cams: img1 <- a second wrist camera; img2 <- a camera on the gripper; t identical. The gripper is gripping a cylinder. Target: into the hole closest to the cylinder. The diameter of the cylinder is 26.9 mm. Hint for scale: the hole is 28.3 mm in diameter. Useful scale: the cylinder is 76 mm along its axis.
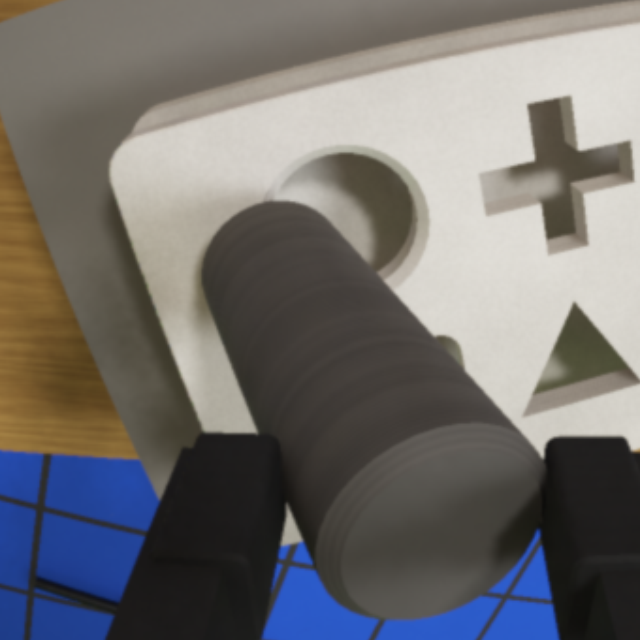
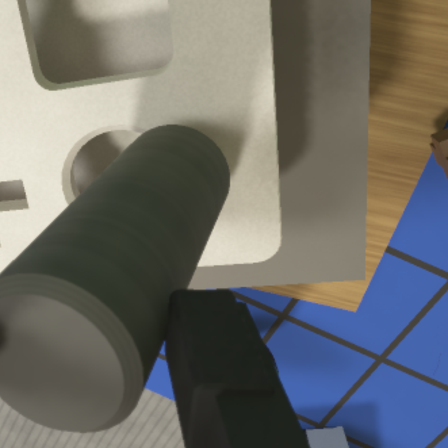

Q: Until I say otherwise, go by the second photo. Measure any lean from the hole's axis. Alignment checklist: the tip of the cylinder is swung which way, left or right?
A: right
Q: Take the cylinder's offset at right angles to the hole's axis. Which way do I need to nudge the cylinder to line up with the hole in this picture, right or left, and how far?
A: Left, 13.3 mm
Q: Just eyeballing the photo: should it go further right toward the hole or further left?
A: It should go further left.
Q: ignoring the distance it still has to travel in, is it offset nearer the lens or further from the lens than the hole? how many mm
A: nearer the lens, 6.3 mm
